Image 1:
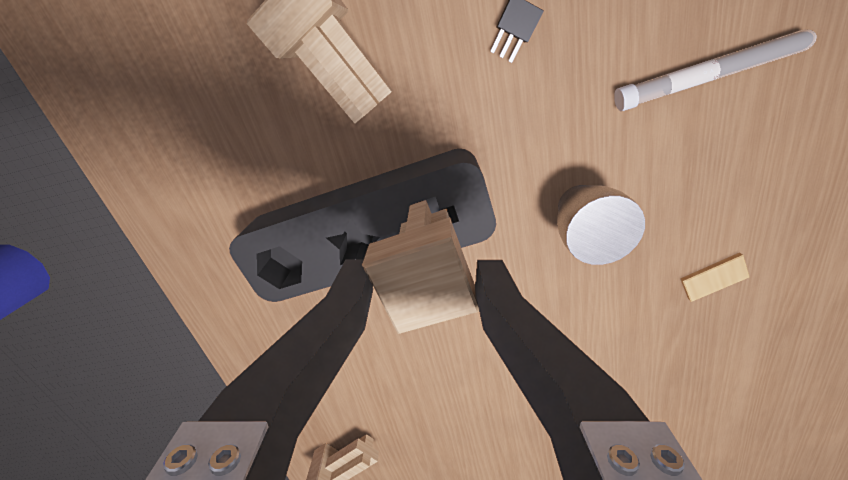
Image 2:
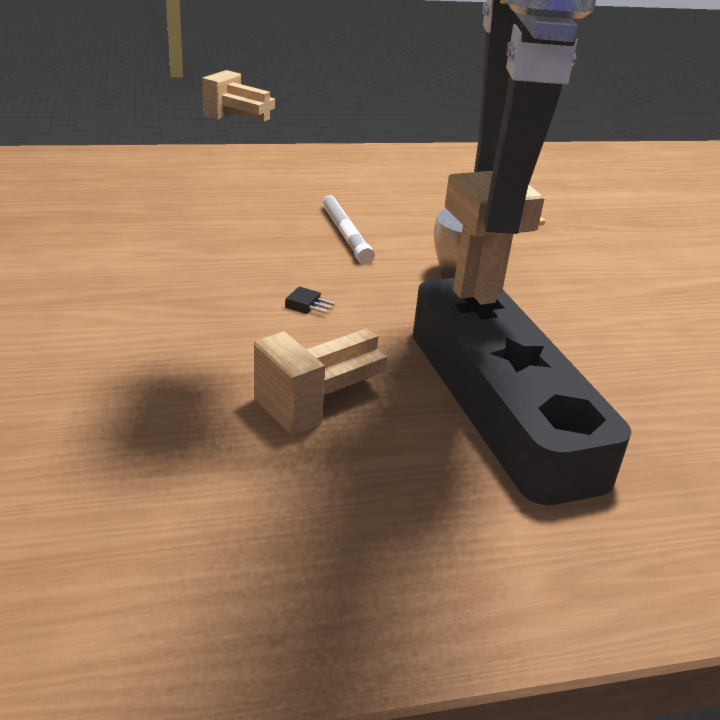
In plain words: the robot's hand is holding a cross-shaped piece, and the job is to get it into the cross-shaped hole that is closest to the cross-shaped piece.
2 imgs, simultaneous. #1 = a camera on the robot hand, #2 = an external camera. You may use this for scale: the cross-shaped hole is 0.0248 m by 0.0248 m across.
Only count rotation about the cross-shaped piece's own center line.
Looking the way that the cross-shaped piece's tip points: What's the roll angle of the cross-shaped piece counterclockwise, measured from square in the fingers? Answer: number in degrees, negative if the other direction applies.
21
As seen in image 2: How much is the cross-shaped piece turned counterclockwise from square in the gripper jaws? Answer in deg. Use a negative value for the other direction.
21
